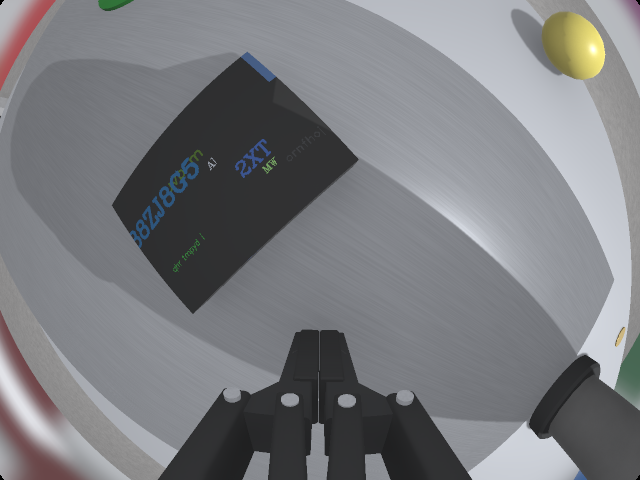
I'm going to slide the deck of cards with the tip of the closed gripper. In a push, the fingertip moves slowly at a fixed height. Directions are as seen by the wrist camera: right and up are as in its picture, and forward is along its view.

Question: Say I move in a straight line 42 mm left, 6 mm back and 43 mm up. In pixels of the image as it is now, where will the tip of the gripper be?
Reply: (210, 248)

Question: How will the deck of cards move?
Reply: It slides, and turns clockwise by about 20° (seen from above).

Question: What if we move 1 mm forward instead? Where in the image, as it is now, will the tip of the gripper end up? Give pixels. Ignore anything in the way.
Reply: (319, 351)

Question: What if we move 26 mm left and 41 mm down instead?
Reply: (265, 421)

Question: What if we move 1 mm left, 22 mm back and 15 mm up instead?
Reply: (316, 338)
